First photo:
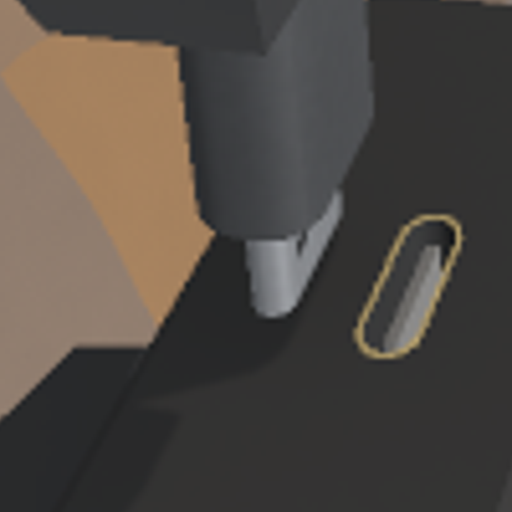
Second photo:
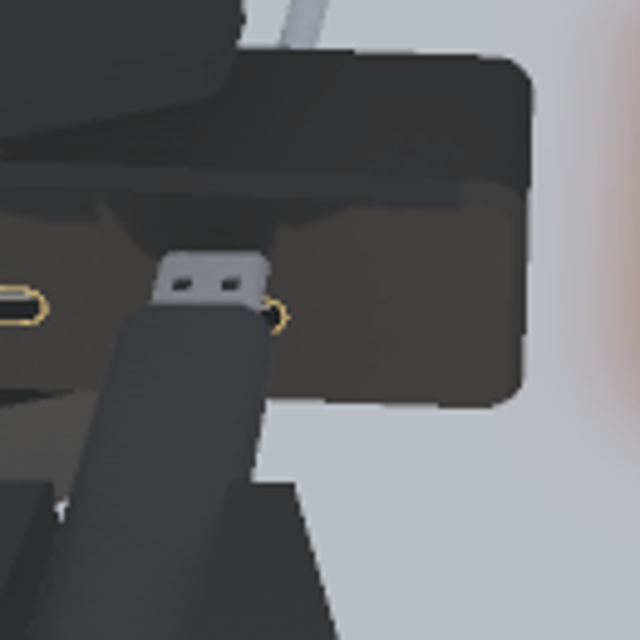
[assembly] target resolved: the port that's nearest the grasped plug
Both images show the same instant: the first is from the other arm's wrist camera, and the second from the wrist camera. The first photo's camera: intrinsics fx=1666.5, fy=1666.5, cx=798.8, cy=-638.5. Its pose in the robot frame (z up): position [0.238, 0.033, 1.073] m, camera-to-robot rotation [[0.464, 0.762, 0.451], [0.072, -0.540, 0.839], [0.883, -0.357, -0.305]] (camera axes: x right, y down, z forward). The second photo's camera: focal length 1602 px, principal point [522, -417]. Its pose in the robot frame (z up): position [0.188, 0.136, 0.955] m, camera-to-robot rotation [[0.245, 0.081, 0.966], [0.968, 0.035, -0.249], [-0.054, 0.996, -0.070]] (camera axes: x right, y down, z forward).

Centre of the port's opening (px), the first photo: [410, 283]
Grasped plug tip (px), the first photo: [298, 257]
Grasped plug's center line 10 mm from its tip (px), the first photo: [284, 120]
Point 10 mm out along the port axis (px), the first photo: [396, 148]
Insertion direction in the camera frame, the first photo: [0.00, 0.94, 0.35]
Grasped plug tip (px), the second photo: [216, 262]
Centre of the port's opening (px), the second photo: [227, 314]
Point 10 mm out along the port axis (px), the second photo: [200, 422]
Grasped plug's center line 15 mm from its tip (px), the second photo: [175, 432]
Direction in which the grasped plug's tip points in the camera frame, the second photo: [0.01, -0.39, 0.92]
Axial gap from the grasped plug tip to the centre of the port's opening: 1 mm
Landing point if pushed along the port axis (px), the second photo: [219, 250]
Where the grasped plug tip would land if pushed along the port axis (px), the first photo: [300, 272]
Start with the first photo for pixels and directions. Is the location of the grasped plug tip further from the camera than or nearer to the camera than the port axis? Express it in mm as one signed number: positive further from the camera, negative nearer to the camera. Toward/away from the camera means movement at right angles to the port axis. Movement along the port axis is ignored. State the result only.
3
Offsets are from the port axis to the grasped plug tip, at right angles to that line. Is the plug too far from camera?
Yes
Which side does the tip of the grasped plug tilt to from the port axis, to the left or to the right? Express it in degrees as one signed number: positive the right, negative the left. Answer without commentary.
-1
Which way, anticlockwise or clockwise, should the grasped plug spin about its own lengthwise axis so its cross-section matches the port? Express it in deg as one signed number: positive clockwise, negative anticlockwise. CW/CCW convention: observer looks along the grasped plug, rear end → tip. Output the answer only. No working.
2
